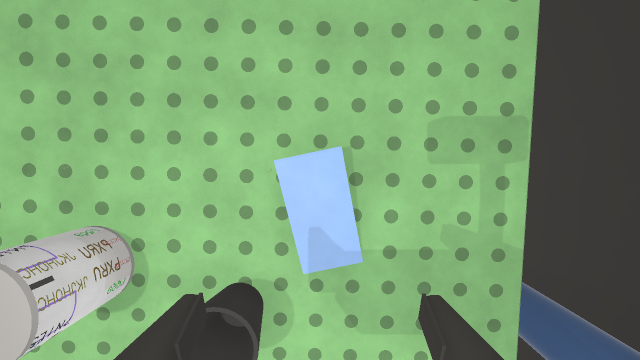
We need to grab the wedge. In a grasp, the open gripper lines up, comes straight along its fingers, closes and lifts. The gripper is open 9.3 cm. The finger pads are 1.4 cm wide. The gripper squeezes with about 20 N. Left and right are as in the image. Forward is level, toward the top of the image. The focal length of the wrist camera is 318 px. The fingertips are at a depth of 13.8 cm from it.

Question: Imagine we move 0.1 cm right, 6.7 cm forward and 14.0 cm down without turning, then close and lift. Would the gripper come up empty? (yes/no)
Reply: no

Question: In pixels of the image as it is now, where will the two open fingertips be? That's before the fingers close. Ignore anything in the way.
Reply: [264, 156] and [373, 156]

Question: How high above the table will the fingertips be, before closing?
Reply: 3.0 cm

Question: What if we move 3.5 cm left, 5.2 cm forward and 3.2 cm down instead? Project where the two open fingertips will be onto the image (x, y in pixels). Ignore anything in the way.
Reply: [159, 180] and [335, 180]

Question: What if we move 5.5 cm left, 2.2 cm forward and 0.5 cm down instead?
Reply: [87, 250] and [294, 250]

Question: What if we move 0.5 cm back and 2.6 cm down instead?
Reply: [224, 291] and [404, 291]
